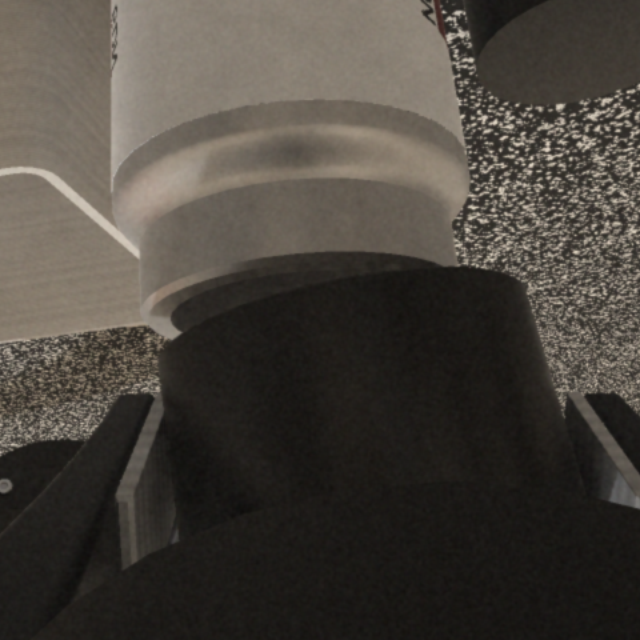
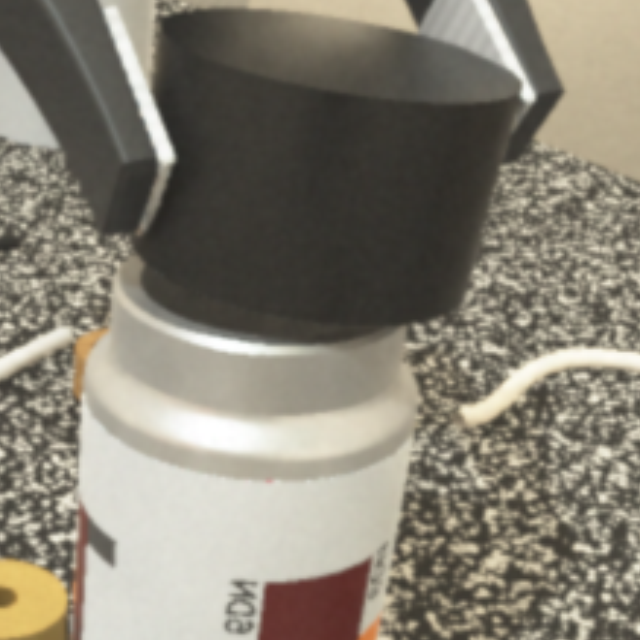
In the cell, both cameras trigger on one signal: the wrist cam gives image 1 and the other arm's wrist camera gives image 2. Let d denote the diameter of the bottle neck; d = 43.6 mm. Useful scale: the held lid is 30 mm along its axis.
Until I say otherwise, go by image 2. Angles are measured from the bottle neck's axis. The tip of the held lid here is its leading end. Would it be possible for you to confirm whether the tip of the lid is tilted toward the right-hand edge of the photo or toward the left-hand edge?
It is tilted toward the left-hand edge.
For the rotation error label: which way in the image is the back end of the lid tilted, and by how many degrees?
Right, 5°
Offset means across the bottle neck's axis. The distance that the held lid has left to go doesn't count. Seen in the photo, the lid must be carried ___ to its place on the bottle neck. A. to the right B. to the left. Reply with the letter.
B
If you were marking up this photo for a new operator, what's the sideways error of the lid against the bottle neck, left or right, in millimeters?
Right, 4.5 mm
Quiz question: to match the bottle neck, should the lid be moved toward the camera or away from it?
Toward it
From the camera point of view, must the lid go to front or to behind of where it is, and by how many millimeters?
To front, 2.6 mm
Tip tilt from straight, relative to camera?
3° toward the camera.
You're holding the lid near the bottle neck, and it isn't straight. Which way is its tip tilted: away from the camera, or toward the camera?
toward
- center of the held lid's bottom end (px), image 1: [343, 333]
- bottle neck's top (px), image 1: [302, 312]
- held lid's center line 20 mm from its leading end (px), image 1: [374, 484]
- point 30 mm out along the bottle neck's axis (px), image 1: [323, 546]
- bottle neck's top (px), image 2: [261, 284]
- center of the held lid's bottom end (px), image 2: [295, 259]
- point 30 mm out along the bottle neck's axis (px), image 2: [284, 81]
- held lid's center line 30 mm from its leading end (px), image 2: [339, 53]
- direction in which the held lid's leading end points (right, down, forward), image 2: [-0.13, 0.87, 0.48]
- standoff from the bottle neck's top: 3.4 mm
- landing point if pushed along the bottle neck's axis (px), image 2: [292, 280]
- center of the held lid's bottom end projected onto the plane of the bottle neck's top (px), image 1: [340, 309]
